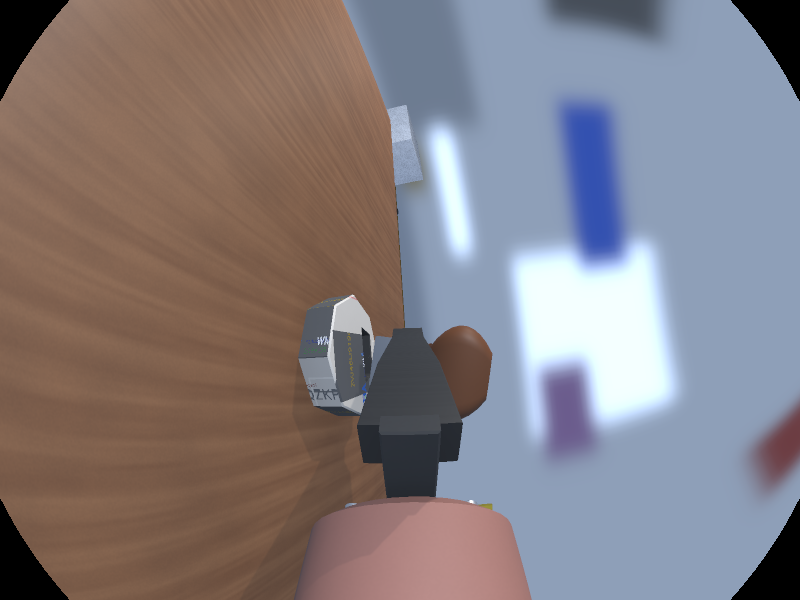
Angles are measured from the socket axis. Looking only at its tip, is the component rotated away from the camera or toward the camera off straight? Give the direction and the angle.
Away from the camera, 6°
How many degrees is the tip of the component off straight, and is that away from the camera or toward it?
6°, away from the camera
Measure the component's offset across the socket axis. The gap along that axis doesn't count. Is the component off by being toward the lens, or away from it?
Toward the lens, 4.5 mm.
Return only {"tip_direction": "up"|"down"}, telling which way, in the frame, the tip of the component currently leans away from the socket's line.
{"tip_direction": "up"}
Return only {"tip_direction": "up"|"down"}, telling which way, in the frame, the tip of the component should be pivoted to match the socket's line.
{"tip_direction": "down"}
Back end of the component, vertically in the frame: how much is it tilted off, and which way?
13°, down
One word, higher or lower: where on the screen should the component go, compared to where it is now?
higher
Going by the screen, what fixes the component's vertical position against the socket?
Bring it higher
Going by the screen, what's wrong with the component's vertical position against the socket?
It's low
